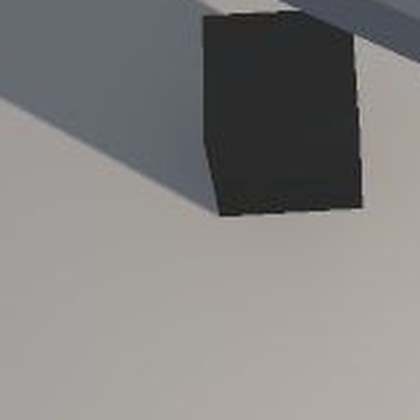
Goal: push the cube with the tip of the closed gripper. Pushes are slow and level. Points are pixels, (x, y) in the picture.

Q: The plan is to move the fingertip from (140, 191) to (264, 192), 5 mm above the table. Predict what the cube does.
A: It slides, and turns counterclockwise by about 45° (seen from above).

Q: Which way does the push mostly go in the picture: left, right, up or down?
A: right
